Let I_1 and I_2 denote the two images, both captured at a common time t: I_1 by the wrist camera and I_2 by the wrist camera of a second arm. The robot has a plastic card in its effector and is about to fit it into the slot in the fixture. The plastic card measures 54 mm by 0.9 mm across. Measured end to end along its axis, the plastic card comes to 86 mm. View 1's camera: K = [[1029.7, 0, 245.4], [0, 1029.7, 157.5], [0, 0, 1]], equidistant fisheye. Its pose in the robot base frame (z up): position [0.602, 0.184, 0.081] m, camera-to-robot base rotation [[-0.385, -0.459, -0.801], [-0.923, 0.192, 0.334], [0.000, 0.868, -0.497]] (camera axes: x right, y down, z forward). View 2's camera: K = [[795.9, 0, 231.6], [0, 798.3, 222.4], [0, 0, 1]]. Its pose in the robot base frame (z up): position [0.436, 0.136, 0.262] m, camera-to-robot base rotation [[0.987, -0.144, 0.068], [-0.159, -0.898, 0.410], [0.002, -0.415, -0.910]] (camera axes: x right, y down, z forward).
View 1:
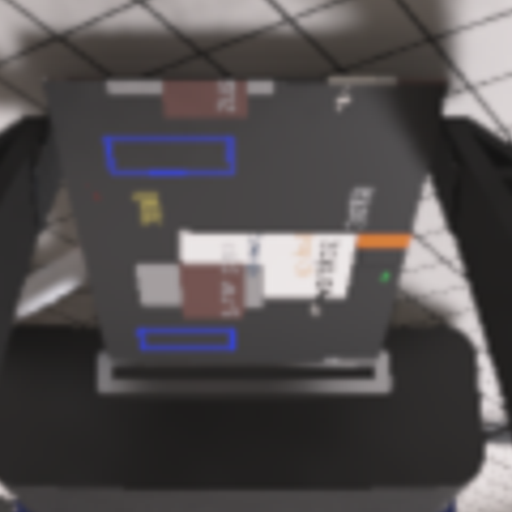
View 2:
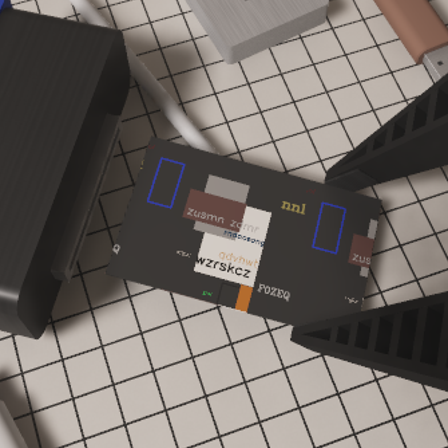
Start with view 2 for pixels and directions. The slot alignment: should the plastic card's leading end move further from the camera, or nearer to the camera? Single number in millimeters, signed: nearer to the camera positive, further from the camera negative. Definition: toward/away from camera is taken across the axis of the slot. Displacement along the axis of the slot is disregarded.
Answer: -1.0
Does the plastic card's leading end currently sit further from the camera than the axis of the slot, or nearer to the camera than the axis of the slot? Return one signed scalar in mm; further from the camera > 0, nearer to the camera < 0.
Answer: -1.0
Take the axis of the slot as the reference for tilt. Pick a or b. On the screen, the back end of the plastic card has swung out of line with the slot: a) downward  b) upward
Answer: a
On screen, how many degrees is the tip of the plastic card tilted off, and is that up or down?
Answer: 3°, up
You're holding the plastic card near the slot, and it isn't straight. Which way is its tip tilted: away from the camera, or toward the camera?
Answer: toward
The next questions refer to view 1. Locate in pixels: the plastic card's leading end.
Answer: (243, 360)
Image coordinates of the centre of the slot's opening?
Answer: (243, 373)
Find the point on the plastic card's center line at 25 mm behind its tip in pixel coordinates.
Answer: (244, 301)
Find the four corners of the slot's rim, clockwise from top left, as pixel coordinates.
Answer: (112, 365), (375, 365), (376, 379), (111, 378)
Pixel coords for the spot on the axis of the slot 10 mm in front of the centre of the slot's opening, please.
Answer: (243, 358)
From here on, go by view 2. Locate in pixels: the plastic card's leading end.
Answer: (128, 202)
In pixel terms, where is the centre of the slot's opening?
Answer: (95, 196)
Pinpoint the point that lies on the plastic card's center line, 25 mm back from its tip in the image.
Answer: (198, 221)
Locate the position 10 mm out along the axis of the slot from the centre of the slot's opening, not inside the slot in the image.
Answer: (123, 202)
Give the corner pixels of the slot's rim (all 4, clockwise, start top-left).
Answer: (118, 126), (119, 131), (70, 271), (68, 268)
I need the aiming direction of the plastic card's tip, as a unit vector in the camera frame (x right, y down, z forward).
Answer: [-0.96, -0.27, 0.00]
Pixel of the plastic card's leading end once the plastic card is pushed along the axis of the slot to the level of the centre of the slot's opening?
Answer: (94, 194)
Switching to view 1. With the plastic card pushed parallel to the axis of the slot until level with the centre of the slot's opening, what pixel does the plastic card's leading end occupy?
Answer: (243, 378)
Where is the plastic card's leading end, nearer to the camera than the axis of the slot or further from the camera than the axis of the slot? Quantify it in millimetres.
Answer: 1.2 mm nearer
